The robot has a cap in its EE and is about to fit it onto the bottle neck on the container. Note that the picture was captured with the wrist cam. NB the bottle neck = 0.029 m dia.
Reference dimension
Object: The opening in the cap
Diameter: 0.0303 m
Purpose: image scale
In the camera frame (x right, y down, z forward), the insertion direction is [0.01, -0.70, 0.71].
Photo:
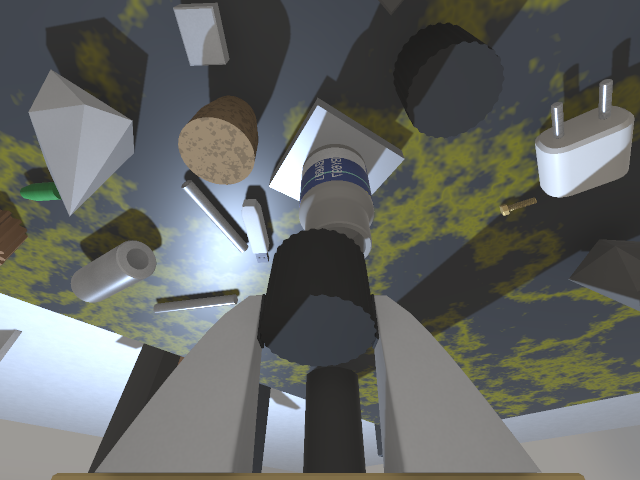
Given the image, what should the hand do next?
Swing the cap's rear end 8° away from the camera, pivoting on its leading end. Move the cap 7.8 mm right and 2.4 mm away from the camera. Then push it straight on.
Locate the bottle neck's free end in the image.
[337, 247]
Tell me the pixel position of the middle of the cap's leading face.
[319, 265]
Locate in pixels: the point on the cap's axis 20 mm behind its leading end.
[318, 305]
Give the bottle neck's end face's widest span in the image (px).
65
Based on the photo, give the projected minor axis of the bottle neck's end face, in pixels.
45
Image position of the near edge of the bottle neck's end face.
[338, 223]
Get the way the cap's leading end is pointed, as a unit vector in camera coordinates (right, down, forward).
[0.02, -0.60, 0.80]
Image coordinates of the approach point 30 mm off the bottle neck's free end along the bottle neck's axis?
[341, 308]
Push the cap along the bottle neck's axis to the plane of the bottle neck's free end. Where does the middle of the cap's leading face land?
[319, 243]
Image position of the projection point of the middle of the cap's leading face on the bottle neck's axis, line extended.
[339, 269]
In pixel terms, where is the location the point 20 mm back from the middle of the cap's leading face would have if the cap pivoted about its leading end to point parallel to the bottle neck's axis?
[318, 310]
